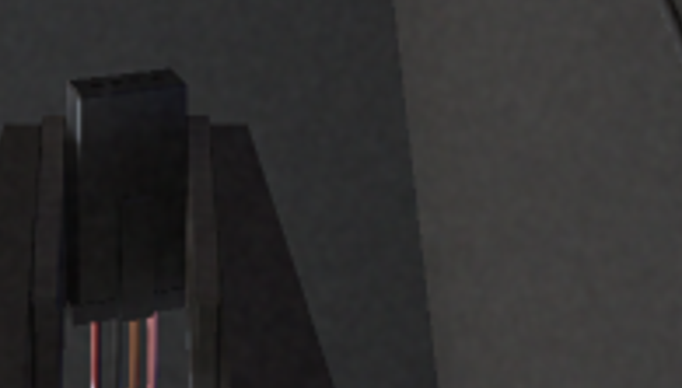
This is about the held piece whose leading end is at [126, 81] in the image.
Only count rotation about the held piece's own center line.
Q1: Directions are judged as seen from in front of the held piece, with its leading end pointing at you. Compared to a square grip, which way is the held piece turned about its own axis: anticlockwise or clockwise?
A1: anticlockwise
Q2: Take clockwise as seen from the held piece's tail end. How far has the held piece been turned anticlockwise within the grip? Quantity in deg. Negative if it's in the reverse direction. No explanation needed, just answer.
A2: -18.3
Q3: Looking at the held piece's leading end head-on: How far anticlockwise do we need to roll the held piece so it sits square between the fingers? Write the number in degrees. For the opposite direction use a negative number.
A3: -18.3
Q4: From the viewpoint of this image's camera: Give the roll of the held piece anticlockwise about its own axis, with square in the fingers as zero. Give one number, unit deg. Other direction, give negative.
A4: 18.3
